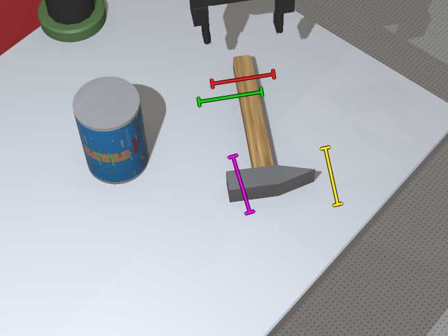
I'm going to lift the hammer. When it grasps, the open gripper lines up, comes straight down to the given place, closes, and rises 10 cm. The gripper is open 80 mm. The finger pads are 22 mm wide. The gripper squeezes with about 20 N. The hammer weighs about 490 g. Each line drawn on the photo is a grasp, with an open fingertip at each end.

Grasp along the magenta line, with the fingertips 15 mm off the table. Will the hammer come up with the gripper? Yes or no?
Yes
